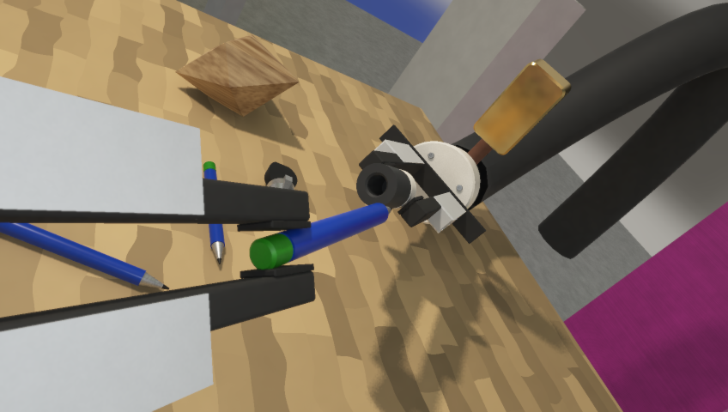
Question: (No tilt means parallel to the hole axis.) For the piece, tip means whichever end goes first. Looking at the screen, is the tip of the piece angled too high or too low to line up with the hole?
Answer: Too high

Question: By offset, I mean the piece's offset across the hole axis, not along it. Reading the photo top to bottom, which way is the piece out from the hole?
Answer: Toward the bottom

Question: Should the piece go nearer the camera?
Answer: No

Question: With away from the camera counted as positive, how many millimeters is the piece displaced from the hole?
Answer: -12.8 mm
